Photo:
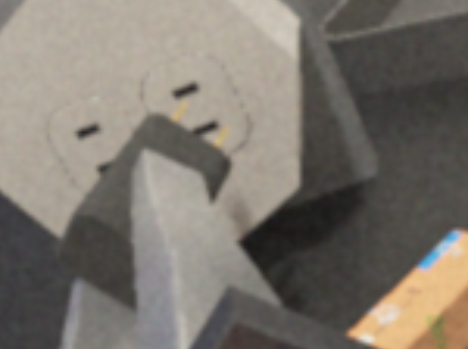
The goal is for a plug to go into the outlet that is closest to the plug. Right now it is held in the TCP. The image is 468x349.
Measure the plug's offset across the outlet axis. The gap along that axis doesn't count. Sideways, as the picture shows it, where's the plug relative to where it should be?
Too far right

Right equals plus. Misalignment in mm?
2.7 mm

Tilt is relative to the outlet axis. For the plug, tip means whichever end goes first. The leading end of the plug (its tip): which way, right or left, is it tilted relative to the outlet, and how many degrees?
Right, 9°

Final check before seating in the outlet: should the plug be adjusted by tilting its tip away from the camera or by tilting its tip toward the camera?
It should be adjusted by tilting its tip 9° away from the camera.

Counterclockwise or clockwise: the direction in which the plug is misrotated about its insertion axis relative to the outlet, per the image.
counterclockwise

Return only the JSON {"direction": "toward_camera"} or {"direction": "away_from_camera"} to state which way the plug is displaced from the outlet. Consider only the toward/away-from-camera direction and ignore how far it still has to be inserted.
{"direction": "toward_camera"}
